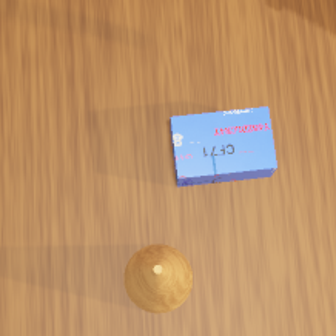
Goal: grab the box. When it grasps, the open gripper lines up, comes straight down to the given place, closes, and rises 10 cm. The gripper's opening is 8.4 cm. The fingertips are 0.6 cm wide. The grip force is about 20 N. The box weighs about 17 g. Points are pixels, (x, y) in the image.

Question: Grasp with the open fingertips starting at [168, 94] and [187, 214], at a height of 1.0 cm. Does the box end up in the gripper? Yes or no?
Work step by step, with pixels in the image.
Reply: Way in: clear.
The fingers overlap it by 1.6 cm from their tips.
Width at the pads: 4.1 cm
Once gripped, the pads press on it head-on.
Weight: about 17 g
Center of mass: [221, 147], 3.1 cm horizontally from the middle of where it's gripped
The pads can hold that.
Answer: Yes
